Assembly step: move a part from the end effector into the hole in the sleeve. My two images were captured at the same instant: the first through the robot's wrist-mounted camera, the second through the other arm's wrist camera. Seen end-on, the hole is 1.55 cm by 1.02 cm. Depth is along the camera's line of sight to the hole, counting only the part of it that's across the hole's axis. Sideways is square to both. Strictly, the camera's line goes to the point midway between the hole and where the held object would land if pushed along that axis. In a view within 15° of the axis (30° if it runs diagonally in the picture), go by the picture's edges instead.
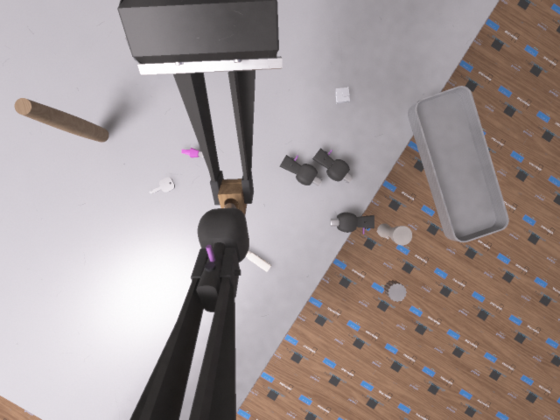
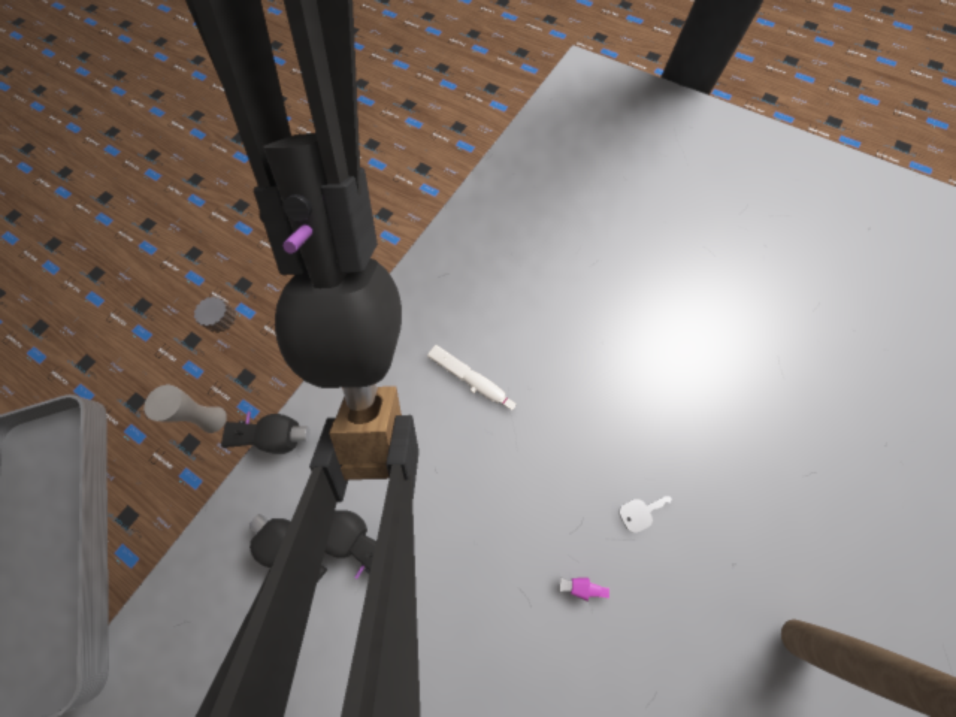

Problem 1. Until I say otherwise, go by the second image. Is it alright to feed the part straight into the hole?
Yes. It's lined up and straight, so push it straight in.

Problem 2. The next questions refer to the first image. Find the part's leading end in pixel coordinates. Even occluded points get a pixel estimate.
(231, 210)

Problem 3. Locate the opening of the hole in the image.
(231, 206)

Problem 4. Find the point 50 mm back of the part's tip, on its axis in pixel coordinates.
(219, 260)

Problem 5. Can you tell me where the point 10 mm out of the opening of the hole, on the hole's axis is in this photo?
(229, 214)

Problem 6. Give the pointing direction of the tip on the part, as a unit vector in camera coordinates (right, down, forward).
[-0.01, -0.61, 0.79]

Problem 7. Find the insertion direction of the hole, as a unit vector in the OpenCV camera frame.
[-0.01, -0.61, 0.79]

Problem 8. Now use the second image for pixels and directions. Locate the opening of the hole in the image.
(364, 407)

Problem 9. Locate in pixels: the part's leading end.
(362, 397)

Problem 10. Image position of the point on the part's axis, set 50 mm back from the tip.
(327, 251)

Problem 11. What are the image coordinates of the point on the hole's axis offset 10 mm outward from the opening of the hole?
(359, 383)

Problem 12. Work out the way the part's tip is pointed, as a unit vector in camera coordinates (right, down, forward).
[0.03, 0.82, 0.57]

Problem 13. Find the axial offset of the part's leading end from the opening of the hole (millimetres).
4.5 mm

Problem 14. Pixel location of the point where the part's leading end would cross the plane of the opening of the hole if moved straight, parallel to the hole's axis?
(364, 407)

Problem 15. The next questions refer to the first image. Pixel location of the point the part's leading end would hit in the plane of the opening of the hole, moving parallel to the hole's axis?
(231, 206)
